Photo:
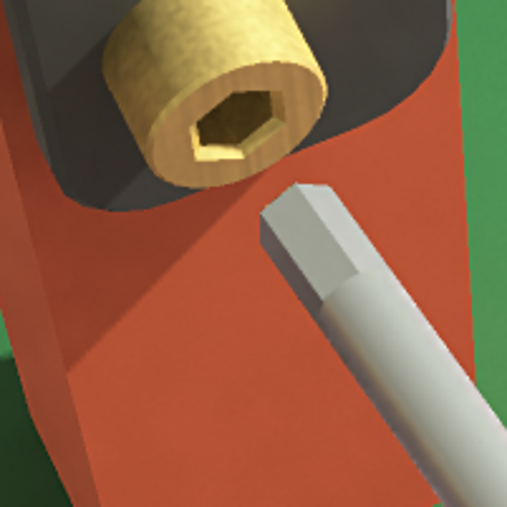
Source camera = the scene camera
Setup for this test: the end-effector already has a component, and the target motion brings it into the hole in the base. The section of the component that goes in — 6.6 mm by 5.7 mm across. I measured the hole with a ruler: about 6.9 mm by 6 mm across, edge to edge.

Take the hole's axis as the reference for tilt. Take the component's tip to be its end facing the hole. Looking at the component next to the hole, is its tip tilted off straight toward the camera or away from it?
Its tip is tilted off away from the camera.
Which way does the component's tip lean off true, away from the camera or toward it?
Away
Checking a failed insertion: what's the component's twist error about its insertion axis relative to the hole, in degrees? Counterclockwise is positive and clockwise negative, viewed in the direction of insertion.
-9°
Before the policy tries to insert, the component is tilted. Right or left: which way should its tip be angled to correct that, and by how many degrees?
Right, 6 degrees
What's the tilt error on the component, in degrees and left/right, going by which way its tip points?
6° left
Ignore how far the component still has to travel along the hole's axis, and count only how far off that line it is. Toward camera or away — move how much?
4 mm away from the camera.
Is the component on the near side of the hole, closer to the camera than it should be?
Yes
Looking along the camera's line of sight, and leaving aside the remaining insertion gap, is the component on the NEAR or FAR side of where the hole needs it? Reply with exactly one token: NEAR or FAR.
NEAR
